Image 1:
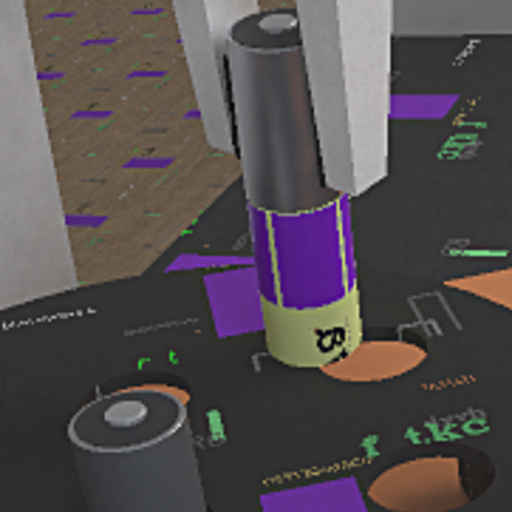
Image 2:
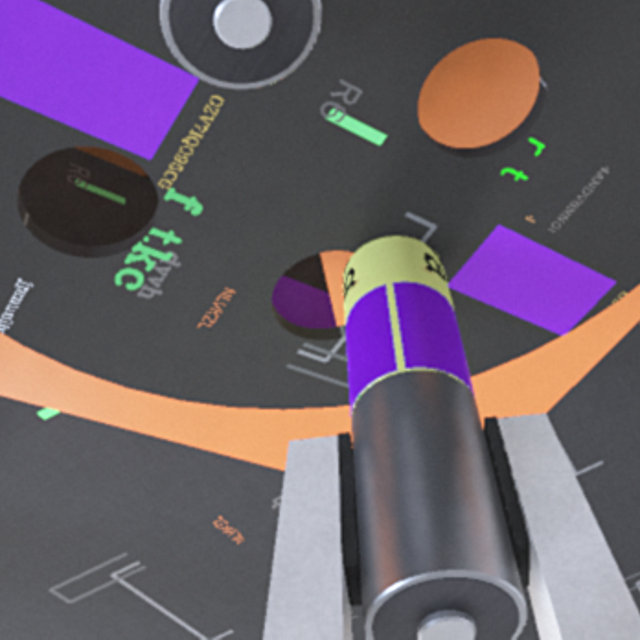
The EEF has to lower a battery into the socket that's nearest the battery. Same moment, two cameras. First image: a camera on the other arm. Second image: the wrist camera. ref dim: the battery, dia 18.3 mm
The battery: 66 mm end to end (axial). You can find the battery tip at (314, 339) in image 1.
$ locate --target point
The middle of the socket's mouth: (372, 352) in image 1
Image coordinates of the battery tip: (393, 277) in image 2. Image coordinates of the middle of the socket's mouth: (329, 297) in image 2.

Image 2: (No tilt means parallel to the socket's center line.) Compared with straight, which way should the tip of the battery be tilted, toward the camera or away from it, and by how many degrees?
Toward the camera, 6°
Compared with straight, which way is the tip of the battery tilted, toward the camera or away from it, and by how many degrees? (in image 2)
Away from the camera, 6°
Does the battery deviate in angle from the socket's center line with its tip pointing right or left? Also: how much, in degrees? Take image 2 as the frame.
right, 6 degrees
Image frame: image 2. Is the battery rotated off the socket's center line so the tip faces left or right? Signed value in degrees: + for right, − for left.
6
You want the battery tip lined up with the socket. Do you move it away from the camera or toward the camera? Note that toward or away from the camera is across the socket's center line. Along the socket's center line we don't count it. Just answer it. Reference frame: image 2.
away
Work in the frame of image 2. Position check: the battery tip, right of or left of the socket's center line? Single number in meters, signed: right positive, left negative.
0.012
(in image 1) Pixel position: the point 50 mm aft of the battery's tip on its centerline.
(287, 106)
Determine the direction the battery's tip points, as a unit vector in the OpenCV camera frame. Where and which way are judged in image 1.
[0.05, 0.88, 0.46]
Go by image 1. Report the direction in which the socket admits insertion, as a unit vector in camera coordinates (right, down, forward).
[0.10, 0.94, 0.33]
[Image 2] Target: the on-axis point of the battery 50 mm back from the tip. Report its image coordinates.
(428, 512)
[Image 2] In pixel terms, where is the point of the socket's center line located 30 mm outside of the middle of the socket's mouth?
(360, 428)
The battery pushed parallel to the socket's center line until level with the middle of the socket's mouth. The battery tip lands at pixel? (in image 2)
(391, 273)
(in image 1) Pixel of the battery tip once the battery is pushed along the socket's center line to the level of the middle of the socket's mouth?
(315, 346)
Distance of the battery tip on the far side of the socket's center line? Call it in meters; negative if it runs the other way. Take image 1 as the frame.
0.006
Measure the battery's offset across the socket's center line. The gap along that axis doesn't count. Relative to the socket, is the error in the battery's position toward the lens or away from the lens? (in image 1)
Away from the lens
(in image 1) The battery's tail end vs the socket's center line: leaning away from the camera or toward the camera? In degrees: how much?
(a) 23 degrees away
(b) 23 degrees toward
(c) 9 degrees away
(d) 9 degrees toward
d
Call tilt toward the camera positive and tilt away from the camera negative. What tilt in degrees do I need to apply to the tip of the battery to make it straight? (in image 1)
+9°
